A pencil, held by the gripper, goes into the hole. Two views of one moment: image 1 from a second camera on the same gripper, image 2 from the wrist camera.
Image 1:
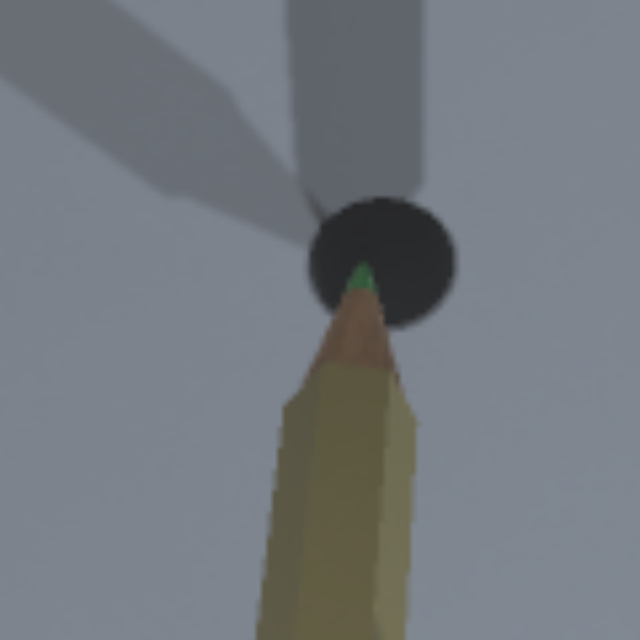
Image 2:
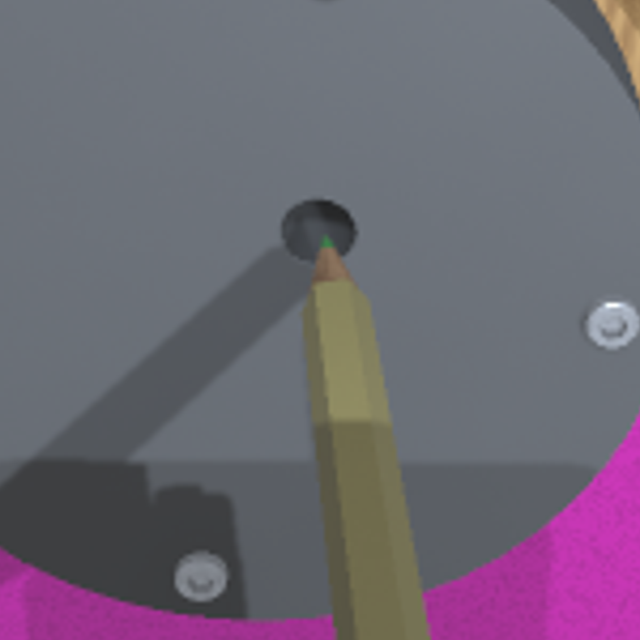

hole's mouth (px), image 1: [381, 265]
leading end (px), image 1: [363, 269]
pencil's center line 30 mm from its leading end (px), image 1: [336, 573]
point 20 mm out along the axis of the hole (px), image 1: [396, 430]
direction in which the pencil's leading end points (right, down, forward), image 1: [0.13, -0.56, 0.82]
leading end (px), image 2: [325, 239]
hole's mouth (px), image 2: [318, 233]
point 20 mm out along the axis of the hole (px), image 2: [307, 323]
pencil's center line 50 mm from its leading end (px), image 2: [363, 504]
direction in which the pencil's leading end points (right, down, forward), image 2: [-0.20, -0.42, 0.88]
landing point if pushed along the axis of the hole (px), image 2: [325, 238]
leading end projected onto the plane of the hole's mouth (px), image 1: [363, 267]
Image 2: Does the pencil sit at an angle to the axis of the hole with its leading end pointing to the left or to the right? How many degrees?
left, 7°
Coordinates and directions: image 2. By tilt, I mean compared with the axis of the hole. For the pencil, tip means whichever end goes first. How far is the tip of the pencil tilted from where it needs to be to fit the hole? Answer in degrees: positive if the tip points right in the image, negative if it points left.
-7°
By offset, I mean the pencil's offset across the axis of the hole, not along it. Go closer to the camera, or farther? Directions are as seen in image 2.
Closer.
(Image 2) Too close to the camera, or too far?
Too far.
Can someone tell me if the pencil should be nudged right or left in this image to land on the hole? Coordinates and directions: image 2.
It should be nudged left.
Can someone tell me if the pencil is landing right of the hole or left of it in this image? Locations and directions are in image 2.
It's landing right of it.
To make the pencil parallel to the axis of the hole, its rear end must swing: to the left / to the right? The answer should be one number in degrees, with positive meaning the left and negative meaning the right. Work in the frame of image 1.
-5
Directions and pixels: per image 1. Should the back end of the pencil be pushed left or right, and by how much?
Right, 5°
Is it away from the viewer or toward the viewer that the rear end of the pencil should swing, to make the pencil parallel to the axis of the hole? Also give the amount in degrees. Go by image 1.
toward, 5°
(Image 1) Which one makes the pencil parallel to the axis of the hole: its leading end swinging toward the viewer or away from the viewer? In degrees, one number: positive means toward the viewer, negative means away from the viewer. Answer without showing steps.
-5
